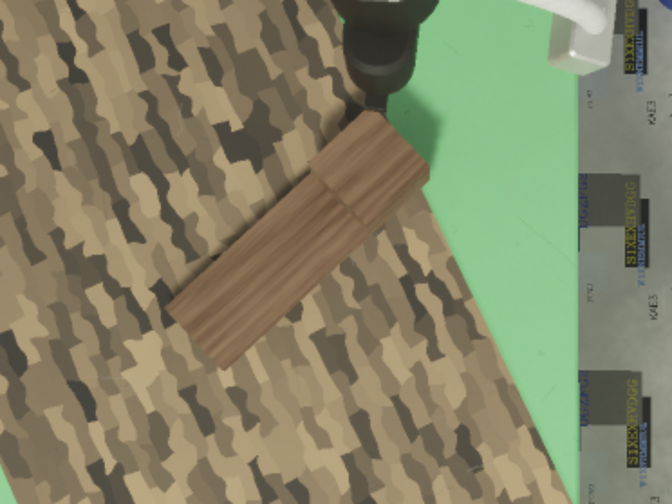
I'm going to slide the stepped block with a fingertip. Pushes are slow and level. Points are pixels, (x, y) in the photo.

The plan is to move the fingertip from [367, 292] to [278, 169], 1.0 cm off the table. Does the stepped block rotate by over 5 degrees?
Yes.
